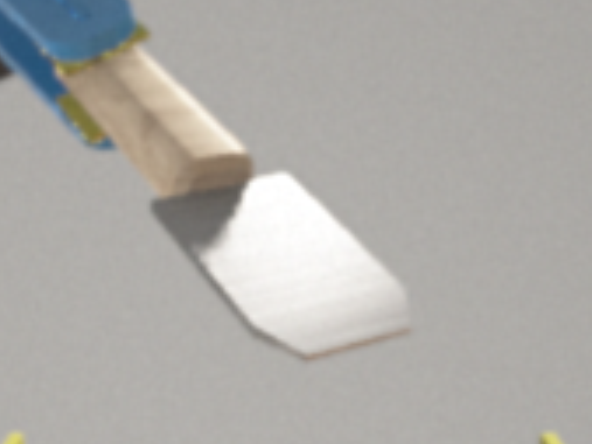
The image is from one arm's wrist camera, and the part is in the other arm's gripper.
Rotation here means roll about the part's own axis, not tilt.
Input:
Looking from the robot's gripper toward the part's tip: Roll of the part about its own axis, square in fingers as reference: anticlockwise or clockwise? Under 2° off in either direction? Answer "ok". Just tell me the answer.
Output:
anticlockwise
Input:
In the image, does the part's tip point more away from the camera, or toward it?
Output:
toward
